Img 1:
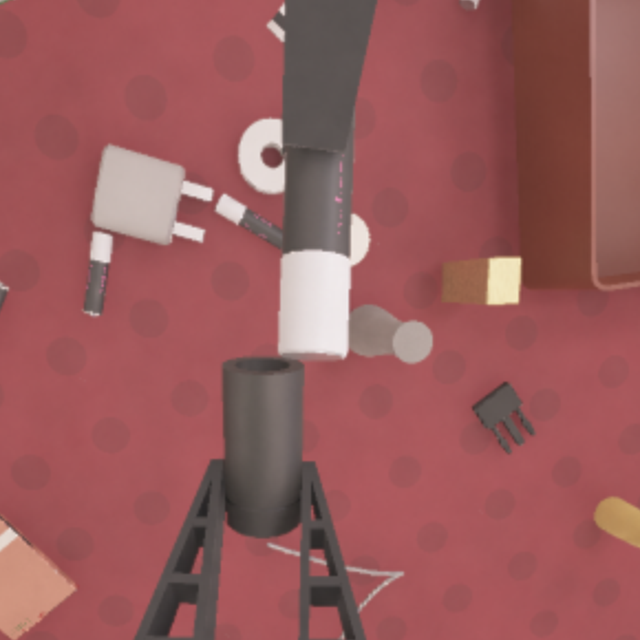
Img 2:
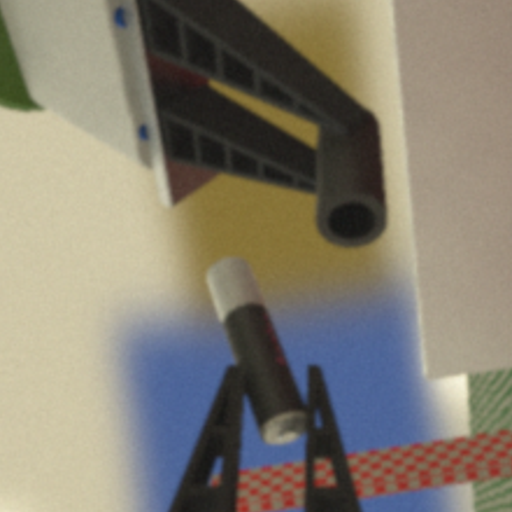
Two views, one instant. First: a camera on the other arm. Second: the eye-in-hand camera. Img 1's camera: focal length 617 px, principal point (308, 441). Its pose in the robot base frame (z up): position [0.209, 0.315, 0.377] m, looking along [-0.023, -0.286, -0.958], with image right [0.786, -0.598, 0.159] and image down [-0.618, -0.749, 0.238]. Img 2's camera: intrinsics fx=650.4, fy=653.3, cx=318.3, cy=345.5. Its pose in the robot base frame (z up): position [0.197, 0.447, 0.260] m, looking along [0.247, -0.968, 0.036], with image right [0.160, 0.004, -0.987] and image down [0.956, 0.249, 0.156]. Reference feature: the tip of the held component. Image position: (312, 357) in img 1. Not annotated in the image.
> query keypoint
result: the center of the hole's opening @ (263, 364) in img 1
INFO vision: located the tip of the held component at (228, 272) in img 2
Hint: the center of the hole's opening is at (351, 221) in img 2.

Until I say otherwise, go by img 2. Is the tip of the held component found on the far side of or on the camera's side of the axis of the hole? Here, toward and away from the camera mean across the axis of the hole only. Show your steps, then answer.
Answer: Img 2: tip at (228, 272), hole at (351, 221)
Img 1: tip at (312, 357), hole at (263, 364)
Let g be the gap along the axis, d the offset away from img 2's camera, and s the offset to the right in img 2
s ≈ -27.7 mm
In img 2 it looks 10.4 mm out along the axis: 0.66 g + 0.74 d + 0.1 s = 10.4
In img 1 it looks 1.2 mm out along the axis: 0.97 g - 0.03 d + 0.23 s = 1.2
Solving: g = 8.1 mm, d = 10.5 mm
So: Far side
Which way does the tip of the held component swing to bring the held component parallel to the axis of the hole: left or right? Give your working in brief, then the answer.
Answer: Tip at (228, 272)
30 mm back along its center line: (266, 374)
If it were straight, that would be at (214, 379)
The difference has a component of 50.7 px right
At about 4.89 px/mm, that's 50.7 / 4.89 = 10.4 mm
Its rear end leans asin(10.4 / 30) = 20° that way, so its tip points left
So: Right
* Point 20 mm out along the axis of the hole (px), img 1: (262, 260)
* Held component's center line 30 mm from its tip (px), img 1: (319, 160)
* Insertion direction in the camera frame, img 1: [-0.02, 0.94, 0.35]
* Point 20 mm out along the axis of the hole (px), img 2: (353, 285)
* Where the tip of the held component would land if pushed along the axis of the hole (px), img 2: (231, 248)
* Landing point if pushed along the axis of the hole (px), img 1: (311, 406)
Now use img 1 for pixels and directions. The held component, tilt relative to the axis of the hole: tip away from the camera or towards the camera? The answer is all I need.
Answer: Towards
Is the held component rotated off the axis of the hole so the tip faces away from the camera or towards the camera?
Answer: Towards
